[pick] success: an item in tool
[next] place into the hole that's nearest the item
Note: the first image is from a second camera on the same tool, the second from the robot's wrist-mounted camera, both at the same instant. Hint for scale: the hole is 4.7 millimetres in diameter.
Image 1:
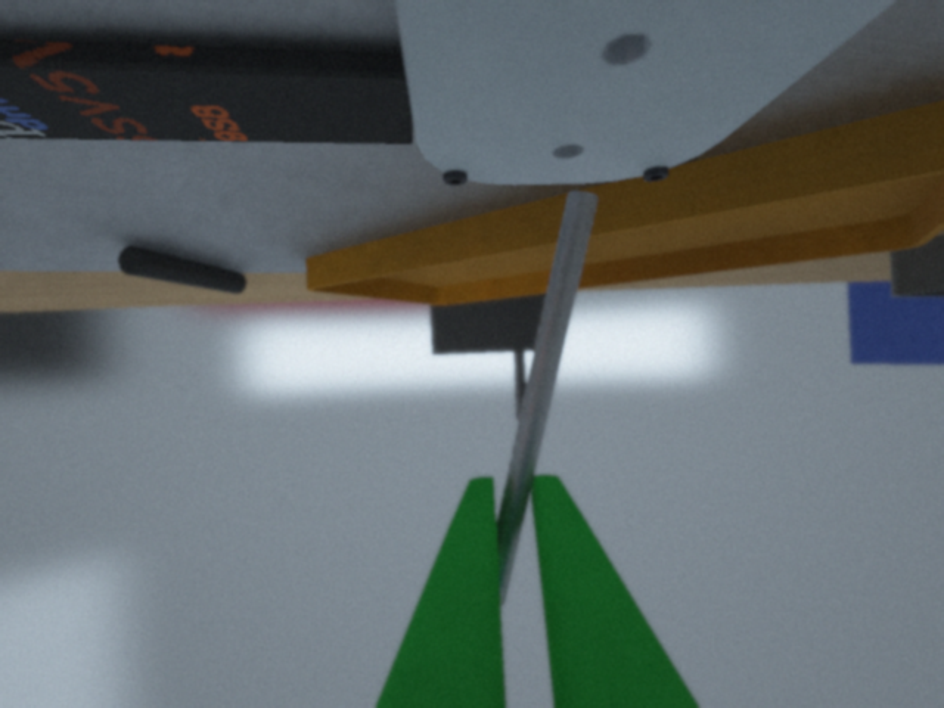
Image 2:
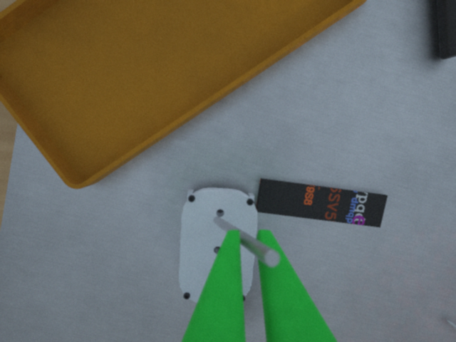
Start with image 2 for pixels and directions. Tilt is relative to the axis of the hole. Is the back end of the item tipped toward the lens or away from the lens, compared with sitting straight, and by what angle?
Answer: Toward the lens, 11°
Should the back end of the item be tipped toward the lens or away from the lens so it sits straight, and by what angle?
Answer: Away from the lens, 11°
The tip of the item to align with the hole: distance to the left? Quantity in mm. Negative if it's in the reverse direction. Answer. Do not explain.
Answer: -1.6
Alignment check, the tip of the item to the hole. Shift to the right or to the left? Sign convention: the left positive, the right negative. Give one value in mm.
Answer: -1.6
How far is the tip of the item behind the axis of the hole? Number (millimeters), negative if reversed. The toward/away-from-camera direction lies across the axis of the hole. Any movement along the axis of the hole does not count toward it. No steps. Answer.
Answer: 1.8
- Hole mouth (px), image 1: (568, 151)
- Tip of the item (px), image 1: (583, 194)
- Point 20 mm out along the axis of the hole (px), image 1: (573, 284)
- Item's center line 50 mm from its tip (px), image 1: (513, 504)
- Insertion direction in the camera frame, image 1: [-0.04, -1.00, 0.01]
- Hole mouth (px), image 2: (220, 213)
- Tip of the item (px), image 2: (217, 220)
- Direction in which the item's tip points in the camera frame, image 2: [-0.26, 0.06, 0.96]
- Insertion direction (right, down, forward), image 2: [-0.03, -0.13, 0.99]
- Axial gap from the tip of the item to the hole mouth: 7.1 mm
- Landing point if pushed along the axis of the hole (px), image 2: (217, 216)
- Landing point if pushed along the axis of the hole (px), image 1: (581, 145)
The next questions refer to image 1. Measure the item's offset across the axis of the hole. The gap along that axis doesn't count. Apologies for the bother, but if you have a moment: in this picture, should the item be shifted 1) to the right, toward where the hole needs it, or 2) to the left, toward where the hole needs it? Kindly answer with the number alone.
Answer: 2
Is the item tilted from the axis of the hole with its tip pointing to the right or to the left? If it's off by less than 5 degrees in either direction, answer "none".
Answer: Right
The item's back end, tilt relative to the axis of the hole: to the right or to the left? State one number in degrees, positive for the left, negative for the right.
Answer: 15
